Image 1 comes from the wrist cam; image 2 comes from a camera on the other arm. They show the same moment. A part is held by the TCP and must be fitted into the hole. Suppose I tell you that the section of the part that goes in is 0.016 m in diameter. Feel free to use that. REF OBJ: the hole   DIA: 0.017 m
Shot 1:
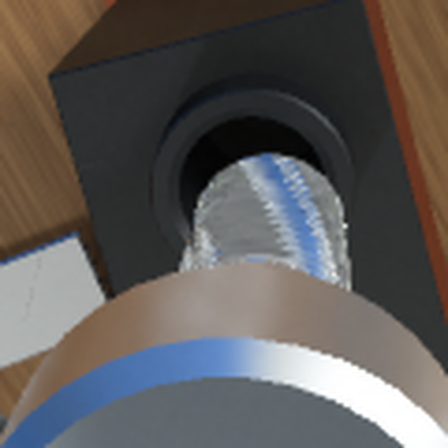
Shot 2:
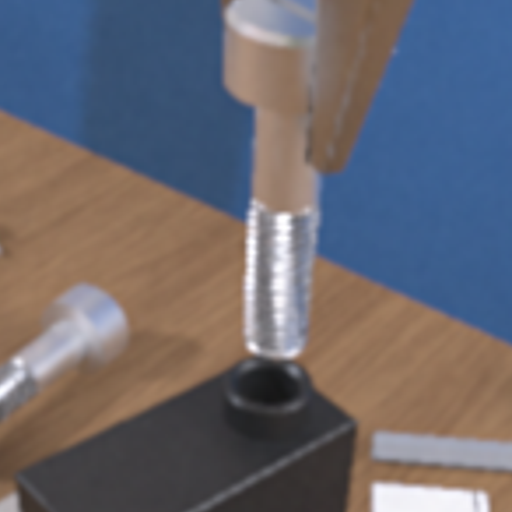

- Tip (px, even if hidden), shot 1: (269, 225)
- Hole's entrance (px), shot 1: (252, 191)
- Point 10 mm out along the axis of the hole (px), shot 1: (249, 213)
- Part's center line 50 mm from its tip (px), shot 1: (252, 390)
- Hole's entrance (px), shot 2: (268, 381)
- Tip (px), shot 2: (275, 340)
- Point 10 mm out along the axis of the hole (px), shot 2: (270, 351)
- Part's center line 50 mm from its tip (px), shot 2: (288, 162)
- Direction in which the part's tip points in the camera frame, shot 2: [-0.07, 0.78, 0.63]
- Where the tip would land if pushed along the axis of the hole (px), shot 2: (272, 386)
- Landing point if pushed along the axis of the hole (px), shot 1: (272, 190)

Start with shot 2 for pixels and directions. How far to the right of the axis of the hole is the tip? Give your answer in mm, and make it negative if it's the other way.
1.1

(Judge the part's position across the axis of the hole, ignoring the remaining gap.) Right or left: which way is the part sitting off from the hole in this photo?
right
